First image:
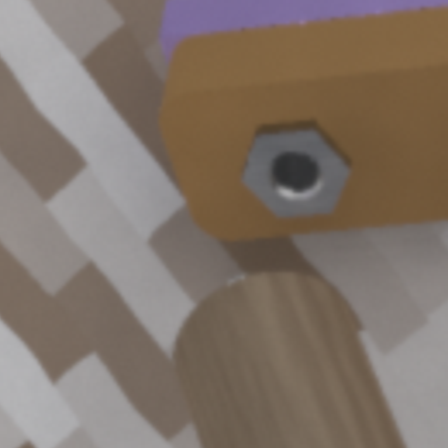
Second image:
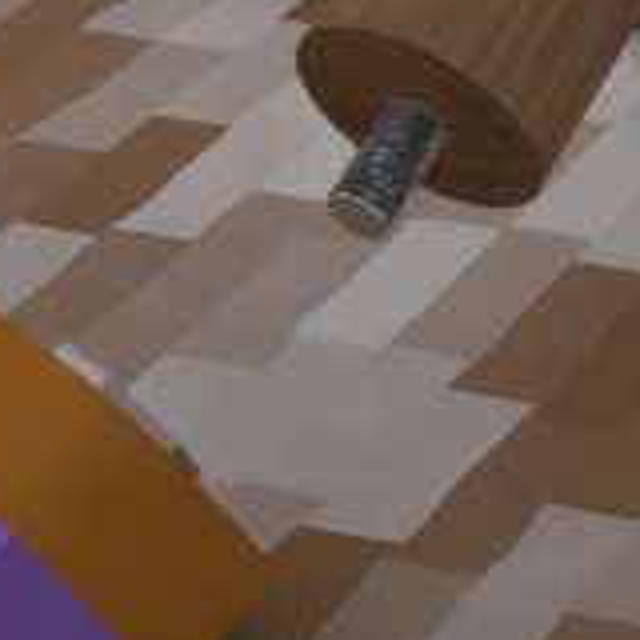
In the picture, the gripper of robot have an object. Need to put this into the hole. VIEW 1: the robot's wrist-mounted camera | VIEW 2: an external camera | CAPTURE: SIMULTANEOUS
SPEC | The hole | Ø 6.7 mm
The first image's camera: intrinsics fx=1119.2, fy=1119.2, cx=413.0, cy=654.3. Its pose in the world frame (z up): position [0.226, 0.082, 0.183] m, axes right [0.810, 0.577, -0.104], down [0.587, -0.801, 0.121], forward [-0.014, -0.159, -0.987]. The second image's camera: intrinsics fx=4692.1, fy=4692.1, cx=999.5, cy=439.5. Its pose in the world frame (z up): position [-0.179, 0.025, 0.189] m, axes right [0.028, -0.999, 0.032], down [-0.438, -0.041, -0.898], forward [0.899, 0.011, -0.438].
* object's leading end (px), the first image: [243, 291]
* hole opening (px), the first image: [295, 175]
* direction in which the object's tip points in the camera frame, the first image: [-0.33, -0.82, 0.48]
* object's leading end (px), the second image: [356, 218]
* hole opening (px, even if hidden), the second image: [133, 407]
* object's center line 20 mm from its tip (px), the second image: [471, 36]
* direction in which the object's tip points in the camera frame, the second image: [-0.43, 0.79, -0.44]
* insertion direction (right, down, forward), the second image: [-0.66, 0.72, -0.20]
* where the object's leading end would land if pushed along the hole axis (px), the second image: [158, 423]
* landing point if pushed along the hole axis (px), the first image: [257, 173]
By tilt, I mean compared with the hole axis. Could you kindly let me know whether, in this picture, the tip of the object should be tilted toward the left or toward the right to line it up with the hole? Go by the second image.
The tip should be tilted toward the left.
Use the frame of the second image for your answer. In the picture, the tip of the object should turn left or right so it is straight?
left
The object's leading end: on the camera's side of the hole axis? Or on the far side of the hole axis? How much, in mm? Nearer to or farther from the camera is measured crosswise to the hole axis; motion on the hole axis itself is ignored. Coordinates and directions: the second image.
camera's side, 5 mm
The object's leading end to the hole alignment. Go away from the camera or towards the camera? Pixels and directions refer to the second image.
away
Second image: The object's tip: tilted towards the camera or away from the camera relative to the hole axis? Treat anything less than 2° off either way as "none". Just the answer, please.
towards
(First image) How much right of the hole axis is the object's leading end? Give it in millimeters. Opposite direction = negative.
-5
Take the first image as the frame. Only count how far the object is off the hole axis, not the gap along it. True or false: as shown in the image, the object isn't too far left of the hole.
False
